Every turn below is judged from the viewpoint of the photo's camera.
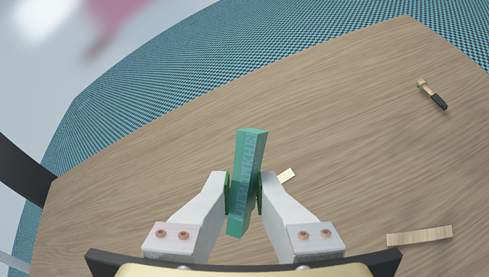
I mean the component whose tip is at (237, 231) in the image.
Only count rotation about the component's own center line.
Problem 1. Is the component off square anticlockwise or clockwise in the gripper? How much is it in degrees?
20° clockwise
